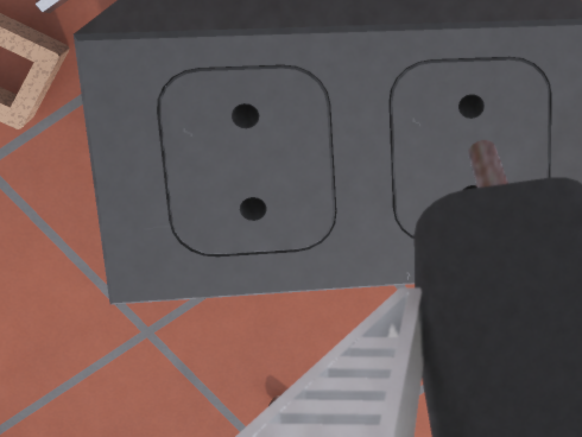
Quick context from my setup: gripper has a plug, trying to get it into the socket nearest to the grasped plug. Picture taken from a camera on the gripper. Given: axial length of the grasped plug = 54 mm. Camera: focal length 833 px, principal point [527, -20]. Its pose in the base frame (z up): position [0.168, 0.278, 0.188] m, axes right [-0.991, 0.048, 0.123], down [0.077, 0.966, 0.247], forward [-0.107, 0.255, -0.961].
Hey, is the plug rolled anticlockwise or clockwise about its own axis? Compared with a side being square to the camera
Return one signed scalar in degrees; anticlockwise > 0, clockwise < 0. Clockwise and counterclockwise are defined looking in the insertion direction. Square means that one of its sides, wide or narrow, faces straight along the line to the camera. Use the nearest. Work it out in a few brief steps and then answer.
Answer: Across its tip, its midline runs from [466, 197] to [492, 194]
Square to the camera, that would run from [466, 200] to [492, 191]
So it's rolled about 14° clockwise
Answer: -14
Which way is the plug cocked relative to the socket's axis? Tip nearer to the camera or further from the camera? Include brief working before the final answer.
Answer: Tip at [479, 196]
30 mm back along its center line: [528, 360]
If it were straight, that would be at [496, 316]
The difference has a component of 55.4 px further from the camera
At about 6.82 px/mm, that's 55.4 / 6.82 = 8.1 mm
Its back end leans asin(8.1 / 30) = 16° that way, so its tip points nearer to the camera
Answer: Nearer
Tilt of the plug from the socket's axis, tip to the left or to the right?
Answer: Left
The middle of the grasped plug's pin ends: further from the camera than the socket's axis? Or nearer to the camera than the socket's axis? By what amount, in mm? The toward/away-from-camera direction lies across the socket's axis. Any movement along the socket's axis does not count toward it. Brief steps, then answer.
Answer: Tip at [479, 196], socket at [471, 152]
Gap along the axis ≈ 28.9 mm
Pushed straight in, it lands at [469, 121]
Its miss has a component of 31.1 px nearer to the camera
Scale that way ≈ 4.78 px/mm
Offset = 31.1 / 4.78 = 6.5 mm
Answer: 6.5 mm nearer
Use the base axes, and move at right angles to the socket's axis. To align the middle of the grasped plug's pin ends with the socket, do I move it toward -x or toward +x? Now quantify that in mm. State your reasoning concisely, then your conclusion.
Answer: Move to the right ≈ -0.3 mm, along [-1.00, -0.06, 0.00]
Move further from the camera ≈ 6.5 mm, along [-0.06, 1.00, 0.00]
x: -0.3 × -1.0 + 6.5 × -0.06 = -0.1 mm
Answer: 0.1 mm -x
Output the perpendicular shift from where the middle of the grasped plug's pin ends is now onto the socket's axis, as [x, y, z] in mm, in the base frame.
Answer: [-0.1, 6.5, 0.0]
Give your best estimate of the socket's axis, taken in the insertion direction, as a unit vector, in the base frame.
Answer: [0.00, 0.00, -1.00]
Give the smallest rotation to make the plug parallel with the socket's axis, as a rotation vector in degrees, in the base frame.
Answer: [15, 7, 0]
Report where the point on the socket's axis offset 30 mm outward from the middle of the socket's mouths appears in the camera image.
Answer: [483, 236]
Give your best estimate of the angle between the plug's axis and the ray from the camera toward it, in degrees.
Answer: 45
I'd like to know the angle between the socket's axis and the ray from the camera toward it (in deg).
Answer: 26
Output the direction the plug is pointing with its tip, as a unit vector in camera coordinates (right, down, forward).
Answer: [-0.25, -0.48, 0.84]
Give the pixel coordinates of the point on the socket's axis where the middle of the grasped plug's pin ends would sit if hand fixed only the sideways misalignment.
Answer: [482, 232]
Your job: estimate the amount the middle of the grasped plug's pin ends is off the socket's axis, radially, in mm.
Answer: 6.5
